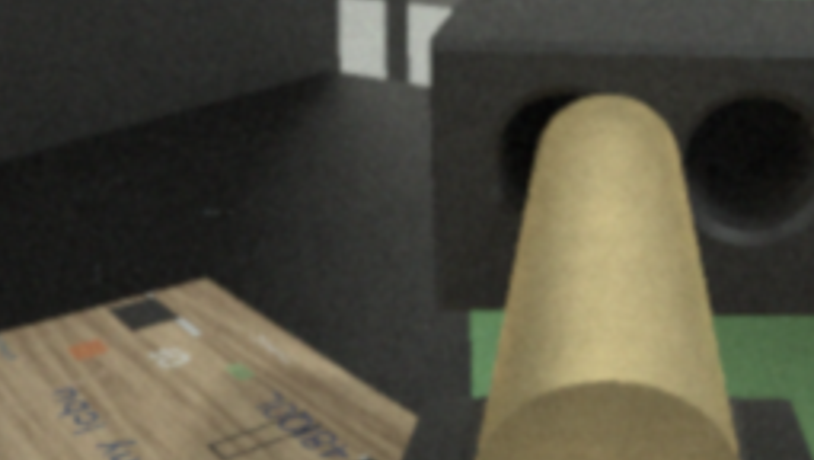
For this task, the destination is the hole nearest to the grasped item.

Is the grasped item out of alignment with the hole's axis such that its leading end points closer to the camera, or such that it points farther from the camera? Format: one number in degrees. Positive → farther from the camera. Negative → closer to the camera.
0.0
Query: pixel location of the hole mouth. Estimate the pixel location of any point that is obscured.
(565, 165)
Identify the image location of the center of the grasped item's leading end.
(607, 164)
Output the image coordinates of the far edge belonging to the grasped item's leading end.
(603, 230)
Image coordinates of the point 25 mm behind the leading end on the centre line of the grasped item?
(607, 210)
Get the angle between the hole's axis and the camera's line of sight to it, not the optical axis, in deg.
17.5
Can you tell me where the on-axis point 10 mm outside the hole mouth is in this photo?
(563, 182)
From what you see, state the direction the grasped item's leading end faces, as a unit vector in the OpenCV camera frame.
[0.00, -0.22, 0.97]
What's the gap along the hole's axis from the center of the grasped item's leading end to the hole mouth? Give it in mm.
0.1 mm
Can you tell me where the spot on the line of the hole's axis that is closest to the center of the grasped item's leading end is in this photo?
(565, 165)
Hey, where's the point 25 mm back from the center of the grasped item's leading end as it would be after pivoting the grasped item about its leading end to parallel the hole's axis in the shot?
(607, 210)
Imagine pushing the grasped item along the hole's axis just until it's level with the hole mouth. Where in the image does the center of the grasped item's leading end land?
(607, 164)
